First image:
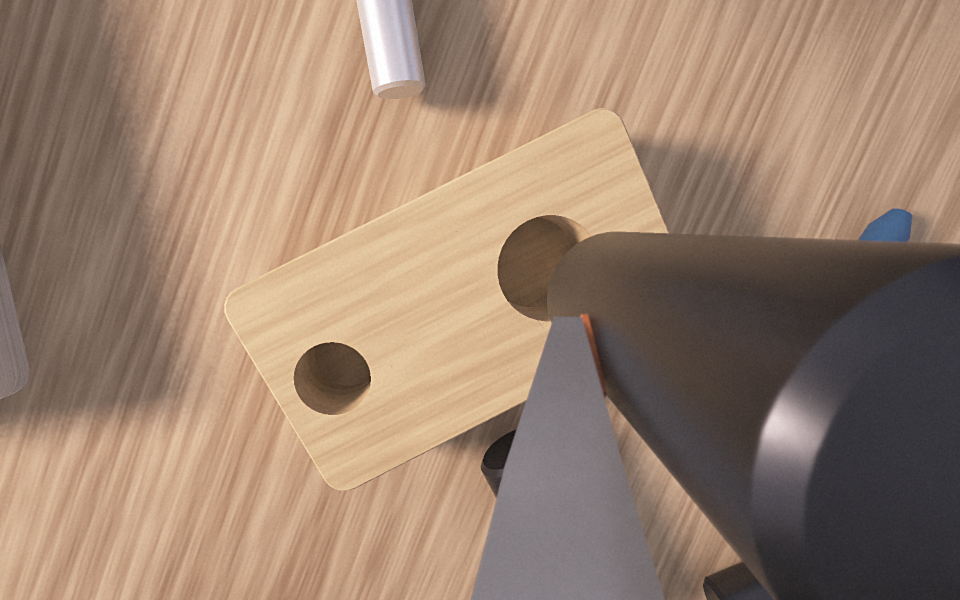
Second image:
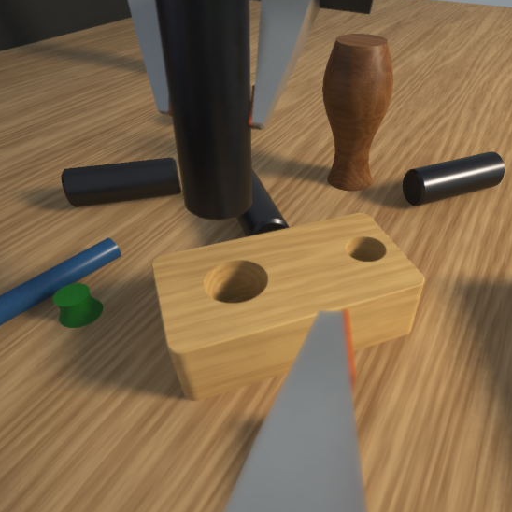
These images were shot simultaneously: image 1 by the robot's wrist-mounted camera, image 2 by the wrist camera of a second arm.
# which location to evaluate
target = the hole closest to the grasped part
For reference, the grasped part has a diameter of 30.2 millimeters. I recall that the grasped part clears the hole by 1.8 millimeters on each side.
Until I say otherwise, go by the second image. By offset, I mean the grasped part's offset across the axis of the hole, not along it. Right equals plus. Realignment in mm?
2.5 mm
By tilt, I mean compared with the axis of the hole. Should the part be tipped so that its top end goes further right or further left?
left
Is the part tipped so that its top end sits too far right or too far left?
right
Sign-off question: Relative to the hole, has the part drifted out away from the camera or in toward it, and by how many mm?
Out away from the camera, 3.8 mm
